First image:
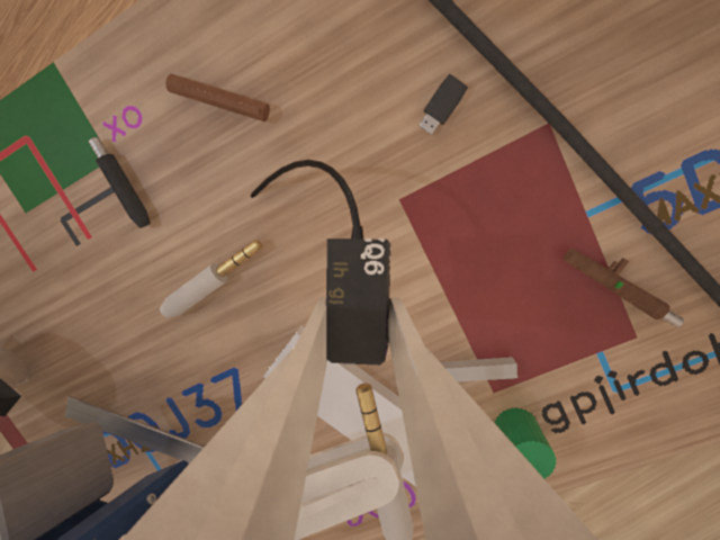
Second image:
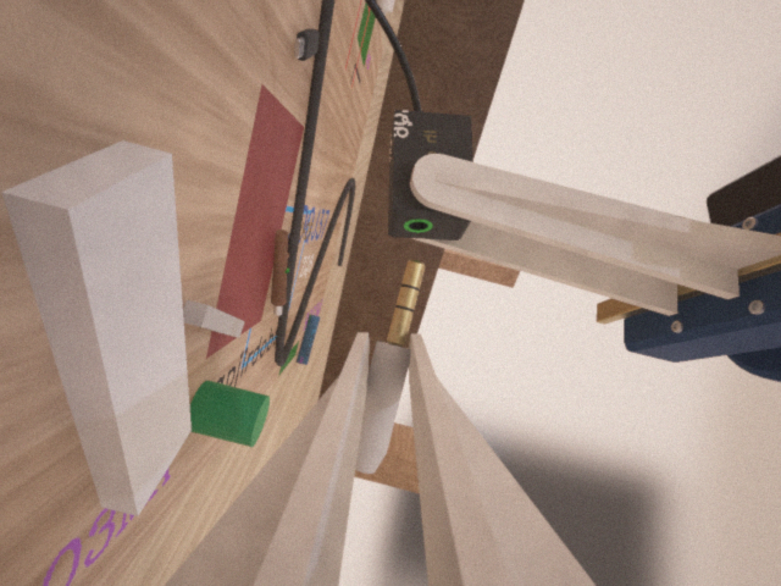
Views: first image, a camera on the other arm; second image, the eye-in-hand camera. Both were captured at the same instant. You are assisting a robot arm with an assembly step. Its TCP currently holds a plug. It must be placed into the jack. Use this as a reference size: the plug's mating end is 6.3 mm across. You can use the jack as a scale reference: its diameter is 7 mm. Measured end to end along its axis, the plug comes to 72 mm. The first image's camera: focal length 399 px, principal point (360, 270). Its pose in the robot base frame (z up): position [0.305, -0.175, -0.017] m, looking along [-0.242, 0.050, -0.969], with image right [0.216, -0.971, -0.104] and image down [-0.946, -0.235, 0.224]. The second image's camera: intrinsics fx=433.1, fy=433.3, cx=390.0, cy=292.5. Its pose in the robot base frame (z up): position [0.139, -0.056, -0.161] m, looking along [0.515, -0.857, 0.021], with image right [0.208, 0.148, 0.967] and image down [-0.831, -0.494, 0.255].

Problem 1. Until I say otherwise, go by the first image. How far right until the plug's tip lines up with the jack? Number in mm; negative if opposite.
-3.1
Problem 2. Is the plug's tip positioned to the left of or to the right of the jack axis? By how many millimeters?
Right, 3.1 mm
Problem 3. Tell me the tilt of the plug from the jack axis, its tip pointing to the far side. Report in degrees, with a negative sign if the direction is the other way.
-11
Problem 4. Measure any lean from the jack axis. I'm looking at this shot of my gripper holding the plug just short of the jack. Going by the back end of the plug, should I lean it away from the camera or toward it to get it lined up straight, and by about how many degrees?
Toward the camera, 11°
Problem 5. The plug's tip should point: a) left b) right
b
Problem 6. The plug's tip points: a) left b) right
a
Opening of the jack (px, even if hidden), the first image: (355, 353)
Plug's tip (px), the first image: (363, 386)
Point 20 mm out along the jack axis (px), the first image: (354, 406)
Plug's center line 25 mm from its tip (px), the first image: (377, 444)
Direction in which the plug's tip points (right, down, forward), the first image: [-0.22, -0.95, -0.20]
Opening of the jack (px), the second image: (418, 225)
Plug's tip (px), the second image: (417, 261)
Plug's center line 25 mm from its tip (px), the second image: (398, 331)
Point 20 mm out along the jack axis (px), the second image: (418, 280)
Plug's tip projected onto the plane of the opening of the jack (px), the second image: (417, 229)
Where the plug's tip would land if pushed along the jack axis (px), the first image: (363, 353)
